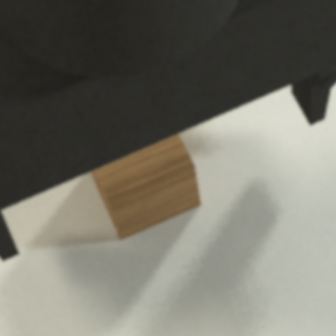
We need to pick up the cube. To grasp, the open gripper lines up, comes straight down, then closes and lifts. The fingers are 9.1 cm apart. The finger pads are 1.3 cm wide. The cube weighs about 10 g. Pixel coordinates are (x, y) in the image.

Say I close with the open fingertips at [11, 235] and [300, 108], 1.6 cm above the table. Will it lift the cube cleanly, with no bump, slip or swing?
Yes.
